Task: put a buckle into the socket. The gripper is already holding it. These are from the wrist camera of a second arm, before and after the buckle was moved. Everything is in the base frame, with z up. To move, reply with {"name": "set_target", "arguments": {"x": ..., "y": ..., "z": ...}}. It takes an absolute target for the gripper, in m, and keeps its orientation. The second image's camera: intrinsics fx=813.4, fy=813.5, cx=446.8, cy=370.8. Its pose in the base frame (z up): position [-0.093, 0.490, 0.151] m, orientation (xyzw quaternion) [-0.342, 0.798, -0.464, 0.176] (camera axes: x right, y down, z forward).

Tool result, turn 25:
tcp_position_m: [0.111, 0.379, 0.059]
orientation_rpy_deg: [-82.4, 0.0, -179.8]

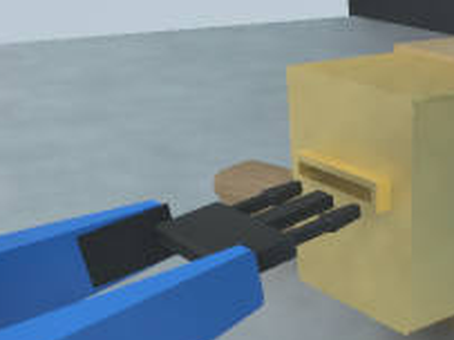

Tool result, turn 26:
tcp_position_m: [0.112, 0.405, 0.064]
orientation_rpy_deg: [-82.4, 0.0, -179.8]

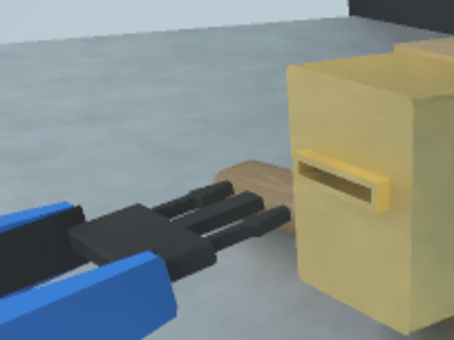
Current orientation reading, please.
[-82.4, 0.0, -179.8]

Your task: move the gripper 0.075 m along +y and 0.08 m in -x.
{"name": "set_target", "arguments": {"x": 0.032, "y": 0.480, "z": 0.064}}
